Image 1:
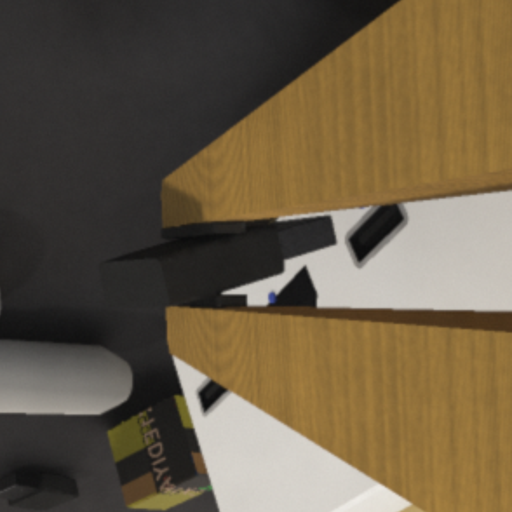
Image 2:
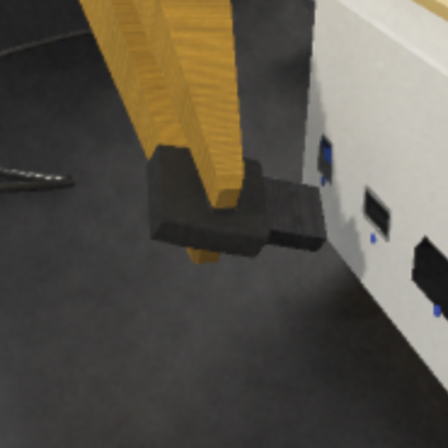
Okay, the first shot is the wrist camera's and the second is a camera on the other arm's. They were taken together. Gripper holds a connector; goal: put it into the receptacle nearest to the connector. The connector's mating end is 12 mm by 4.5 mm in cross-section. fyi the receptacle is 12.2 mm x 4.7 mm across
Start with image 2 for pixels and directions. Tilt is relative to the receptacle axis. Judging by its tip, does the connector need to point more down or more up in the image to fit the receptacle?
up
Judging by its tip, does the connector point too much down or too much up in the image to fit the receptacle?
down
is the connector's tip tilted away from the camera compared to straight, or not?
yes
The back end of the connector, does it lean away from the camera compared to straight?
No
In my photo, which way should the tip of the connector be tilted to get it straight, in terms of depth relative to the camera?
Toward the camera
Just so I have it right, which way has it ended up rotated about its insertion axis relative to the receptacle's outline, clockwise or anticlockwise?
Clockwise
